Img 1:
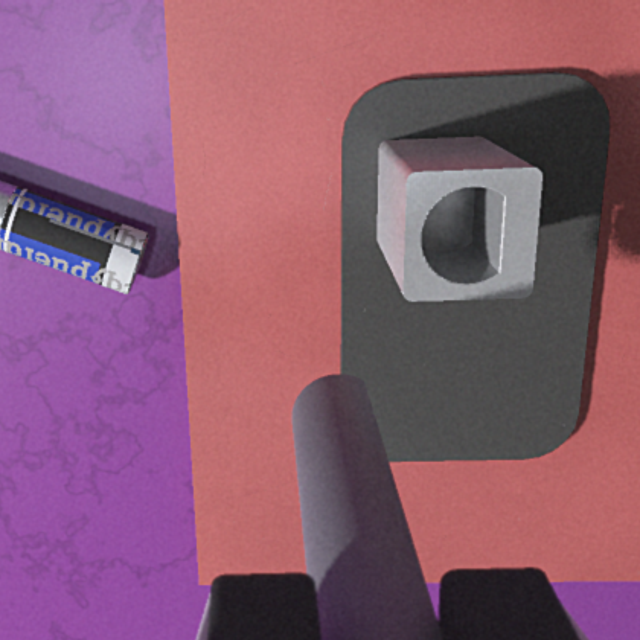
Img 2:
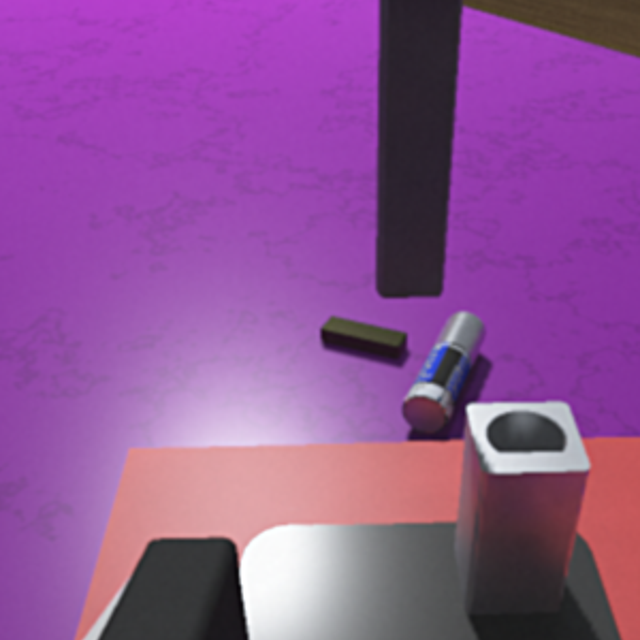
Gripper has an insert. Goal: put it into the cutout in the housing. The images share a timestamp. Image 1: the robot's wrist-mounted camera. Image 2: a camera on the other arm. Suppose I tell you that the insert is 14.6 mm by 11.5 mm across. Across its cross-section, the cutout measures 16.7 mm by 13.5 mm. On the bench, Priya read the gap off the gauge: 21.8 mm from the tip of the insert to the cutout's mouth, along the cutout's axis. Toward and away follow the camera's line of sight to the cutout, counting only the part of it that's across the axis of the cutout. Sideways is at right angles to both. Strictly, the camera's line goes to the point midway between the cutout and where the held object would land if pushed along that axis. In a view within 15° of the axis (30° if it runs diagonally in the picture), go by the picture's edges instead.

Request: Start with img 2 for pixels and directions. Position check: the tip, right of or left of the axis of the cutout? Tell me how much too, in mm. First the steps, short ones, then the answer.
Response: Tip at (409, 288), cutout at (526, 435)
Gap along the axis ≈ 21.8 mm
Pushed straight in, it lands at (406, 371)
Its miss has a component of 125.1 px left
Scale that way ≈ 4.59 px/mm
Offset = 125.1 / 4.59 = 27.3 mm
So: Left, 27.3 mm
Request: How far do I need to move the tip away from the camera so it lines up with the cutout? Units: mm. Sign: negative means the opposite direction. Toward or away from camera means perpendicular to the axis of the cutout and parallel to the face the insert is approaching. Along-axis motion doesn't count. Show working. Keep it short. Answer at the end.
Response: Img 2: tip at (409, 288), cutout at (526, 435)
Img 1: tip at (337, 416), cutout at (470, 236)
Let g be the gap along the axis, d the offset away from img 2's camera, and s the offset to the right in img 2
s ≈ -27.3 mm
In img 2 it looks 27.3 mm out along the axis: 0.78 g + 0.63 d + 0.06 s = 27.3
In img 1 it looks 7.3 mm out along the axis: 0.29 g - 0.76 d - 0.58 s = 7.3
Solving: g = 21.4 mm, d = 19.4 mm
So: -19.4
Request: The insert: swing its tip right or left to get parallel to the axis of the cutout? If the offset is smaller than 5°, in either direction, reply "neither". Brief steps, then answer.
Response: Tip at (409, 288)
50 mm back along its center line: (419, 46)
If it were straight, that would be at (418, 45)
The difference has a component of 0.8 px right
At about 5.57 px/mm, that's 0.8 / 5.57 = 0.1 mm
Its back end leans asin(0.1 / 50) = 0° that way
So: neither
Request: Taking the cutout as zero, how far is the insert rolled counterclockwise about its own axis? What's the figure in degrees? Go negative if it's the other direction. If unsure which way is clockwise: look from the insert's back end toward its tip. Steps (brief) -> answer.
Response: Across its tip, its midline runs from (375, 289) to (443, 288)
Matched to the cutout, that would run from (375, 289) to (443, 288)
So it's rolled about 0°
So: 0
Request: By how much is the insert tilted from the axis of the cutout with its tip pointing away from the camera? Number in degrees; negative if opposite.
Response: 1
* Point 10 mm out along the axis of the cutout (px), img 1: (483, 249)
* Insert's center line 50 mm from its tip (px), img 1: (374, 590)
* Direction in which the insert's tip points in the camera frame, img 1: [0.04, -0.38, 0.92]
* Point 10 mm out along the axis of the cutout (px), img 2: (532, 397)
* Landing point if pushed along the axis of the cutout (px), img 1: (329, 369)
